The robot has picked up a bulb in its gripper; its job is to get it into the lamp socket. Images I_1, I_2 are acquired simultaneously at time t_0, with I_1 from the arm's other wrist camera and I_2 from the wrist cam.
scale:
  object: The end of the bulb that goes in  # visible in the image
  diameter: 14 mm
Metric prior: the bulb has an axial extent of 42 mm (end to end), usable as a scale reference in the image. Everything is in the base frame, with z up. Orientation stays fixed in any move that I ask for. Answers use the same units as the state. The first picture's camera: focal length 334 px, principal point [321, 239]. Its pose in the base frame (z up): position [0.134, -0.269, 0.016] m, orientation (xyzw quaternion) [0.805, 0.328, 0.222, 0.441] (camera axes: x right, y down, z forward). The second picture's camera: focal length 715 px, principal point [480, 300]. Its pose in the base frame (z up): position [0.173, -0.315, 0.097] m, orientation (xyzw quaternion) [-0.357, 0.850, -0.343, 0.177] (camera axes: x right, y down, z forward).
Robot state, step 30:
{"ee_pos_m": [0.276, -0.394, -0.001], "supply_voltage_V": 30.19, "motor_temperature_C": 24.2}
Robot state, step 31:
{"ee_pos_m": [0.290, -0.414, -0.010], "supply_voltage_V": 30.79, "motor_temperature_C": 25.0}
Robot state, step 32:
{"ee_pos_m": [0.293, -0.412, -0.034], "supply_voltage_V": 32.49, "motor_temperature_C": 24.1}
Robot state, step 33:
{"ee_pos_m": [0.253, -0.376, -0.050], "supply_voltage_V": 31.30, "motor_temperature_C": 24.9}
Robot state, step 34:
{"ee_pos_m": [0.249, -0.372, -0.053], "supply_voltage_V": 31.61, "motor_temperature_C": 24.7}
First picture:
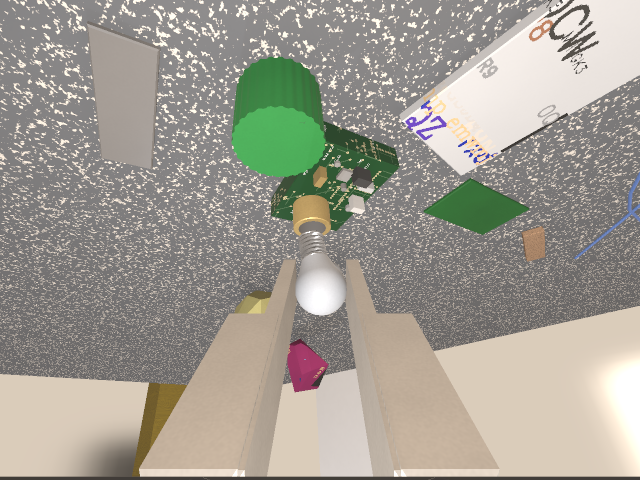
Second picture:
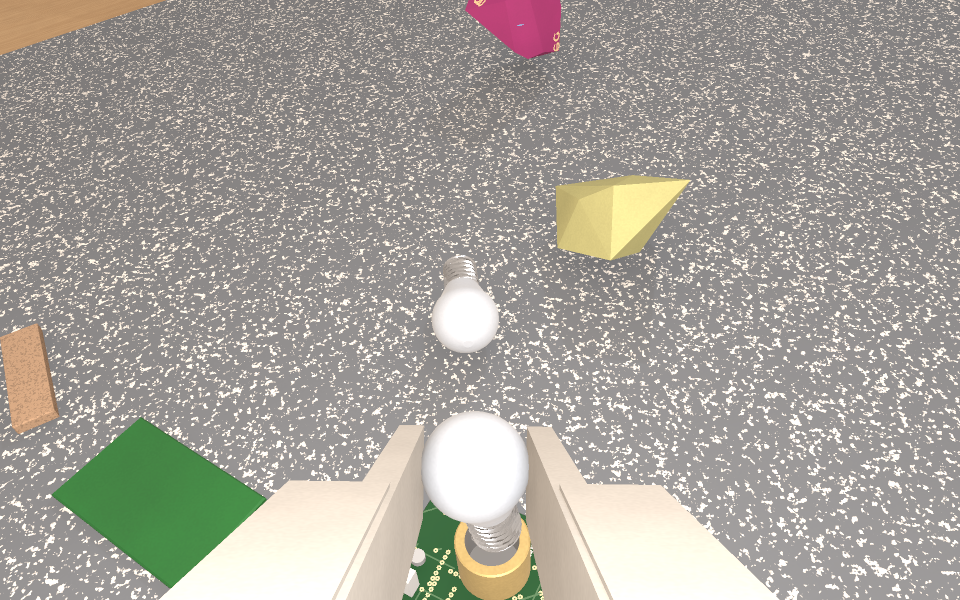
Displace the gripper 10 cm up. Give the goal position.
[0.249, -0.372, 0.047]

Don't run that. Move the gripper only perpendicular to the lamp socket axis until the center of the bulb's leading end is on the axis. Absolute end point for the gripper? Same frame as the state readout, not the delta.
[0.250, -0.371, -0.053]
